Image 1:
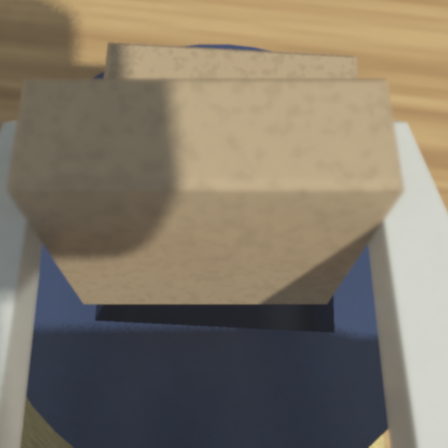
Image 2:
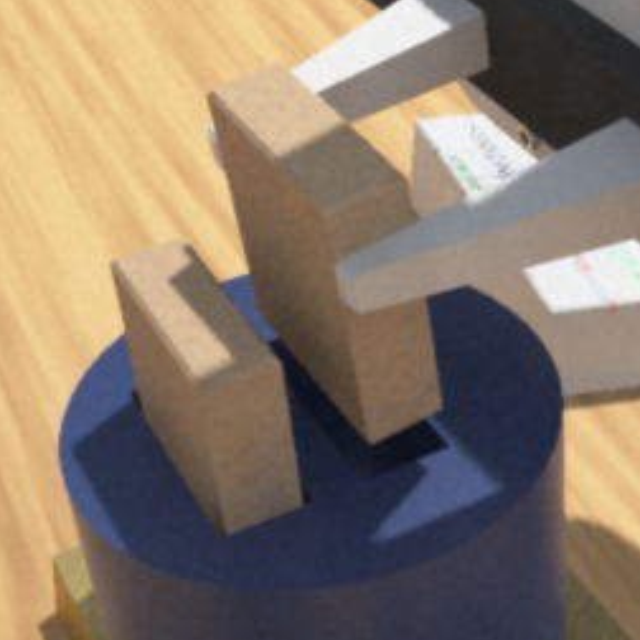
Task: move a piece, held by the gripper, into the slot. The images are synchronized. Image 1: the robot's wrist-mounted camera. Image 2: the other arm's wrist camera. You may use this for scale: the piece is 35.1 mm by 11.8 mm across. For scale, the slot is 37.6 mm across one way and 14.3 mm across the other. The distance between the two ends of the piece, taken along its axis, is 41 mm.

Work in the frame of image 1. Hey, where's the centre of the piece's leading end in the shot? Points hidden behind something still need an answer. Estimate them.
(205, 266)

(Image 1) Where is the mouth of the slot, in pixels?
(216, 281)

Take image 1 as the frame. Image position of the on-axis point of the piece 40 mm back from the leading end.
(205, 135)

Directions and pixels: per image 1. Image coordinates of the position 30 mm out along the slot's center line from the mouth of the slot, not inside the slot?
(229, 227)

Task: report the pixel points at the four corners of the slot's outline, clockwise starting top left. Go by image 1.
(104, 232), (331, 244), (334, 332), (94, 320)

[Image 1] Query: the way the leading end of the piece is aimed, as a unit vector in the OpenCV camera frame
[0.00, 0.45, 0.90]

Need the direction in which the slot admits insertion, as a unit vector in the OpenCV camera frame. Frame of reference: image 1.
[-0.03, 0.38, 0.93]

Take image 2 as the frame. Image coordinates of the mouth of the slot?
(349, 393)

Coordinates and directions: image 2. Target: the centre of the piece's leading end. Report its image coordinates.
(347, 363)

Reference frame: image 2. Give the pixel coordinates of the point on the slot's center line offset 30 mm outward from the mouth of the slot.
(329, 227)

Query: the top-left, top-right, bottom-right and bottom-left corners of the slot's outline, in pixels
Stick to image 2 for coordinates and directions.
(257, 345), (339, 315), (450, 447), (361, 482)

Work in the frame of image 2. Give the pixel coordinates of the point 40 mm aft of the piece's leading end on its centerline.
(302, 138)

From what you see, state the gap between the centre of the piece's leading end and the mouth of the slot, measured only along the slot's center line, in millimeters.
7.5 mm

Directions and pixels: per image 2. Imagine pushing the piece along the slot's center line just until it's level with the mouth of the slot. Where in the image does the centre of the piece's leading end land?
(352, 402)

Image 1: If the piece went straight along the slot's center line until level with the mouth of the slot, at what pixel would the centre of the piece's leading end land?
(203, 277)

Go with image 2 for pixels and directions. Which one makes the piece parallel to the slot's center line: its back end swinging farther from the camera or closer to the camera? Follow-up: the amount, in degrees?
Farther, 3°

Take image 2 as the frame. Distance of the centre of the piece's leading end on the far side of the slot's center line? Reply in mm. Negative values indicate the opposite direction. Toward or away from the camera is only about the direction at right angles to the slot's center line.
-2.1

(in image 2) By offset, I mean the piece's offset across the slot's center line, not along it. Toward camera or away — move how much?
2.1 mm away from the camera.

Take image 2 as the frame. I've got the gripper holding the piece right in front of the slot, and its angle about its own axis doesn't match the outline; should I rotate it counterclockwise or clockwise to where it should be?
Rotate it 2° clockwise.

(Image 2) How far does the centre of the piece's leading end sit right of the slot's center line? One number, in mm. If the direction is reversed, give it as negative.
+0.3

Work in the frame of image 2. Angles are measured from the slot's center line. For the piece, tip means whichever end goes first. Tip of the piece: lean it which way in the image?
Left

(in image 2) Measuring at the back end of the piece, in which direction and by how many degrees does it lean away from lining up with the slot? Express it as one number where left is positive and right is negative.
+3°
